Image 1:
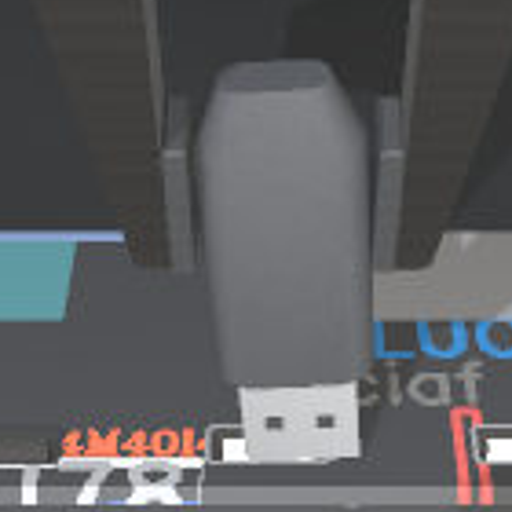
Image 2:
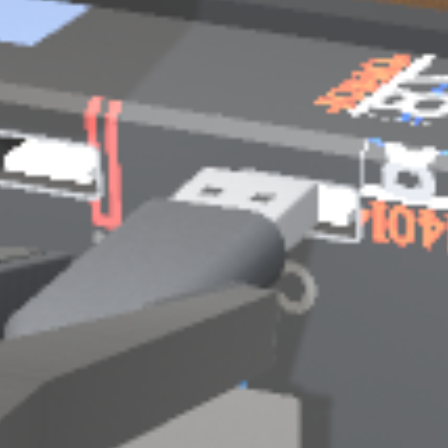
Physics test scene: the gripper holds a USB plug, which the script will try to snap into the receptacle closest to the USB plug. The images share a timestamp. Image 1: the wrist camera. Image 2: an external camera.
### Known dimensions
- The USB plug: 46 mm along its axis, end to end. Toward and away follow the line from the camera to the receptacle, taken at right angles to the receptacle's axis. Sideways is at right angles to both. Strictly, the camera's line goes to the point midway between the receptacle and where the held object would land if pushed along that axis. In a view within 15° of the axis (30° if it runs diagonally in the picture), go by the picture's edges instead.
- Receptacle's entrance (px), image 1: (268, 444)
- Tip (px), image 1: (303, 446)
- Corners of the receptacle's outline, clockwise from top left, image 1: (211, 428), (325, 428), (326, 460), (209, 460)
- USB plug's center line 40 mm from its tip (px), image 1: (277, 130)
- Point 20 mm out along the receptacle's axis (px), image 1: (266, 300)
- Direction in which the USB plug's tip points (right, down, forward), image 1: [0.07, 0.77, 0.64]
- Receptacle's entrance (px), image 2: (299, 206)
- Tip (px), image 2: (262, 194)
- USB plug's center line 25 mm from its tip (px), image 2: (153, 292)
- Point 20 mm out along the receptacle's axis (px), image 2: (201, 282)
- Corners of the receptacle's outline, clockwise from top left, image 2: (241, 173), (355, 192), (357, 238), (243, 220)
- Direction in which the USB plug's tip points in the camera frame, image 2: [0.35, -0.36, 0.86]
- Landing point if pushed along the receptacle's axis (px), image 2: (264, 193)
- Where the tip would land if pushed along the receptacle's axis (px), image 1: (303, 449)

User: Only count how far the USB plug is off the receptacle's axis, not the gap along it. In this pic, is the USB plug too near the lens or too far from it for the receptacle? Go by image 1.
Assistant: Too near

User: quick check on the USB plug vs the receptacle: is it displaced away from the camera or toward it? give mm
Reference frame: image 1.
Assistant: toward the camera, 0.8 mm

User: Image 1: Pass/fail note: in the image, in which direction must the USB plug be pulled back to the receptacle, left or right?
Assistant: Left

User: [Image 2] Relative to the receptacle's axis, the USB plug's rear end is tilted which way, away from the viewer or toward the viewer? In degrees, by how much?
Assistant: Toward, 3°

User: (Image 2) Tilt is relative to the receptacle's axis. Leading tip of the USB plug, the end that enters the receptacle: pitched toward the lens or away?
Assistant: Away

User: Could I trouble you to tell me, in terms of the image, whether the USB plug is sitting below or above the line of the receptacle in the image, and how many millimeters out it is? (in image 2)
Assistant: Above, 3.1 mm

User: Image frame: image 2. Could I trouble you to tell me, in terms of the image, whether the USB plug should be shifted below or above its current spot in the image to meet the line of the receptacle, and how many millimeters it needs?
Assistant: Below, 3.1 mm

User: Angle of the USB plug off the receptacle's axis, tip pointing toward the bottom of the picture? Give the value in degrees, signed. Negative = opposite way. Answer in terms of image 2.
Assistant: -2
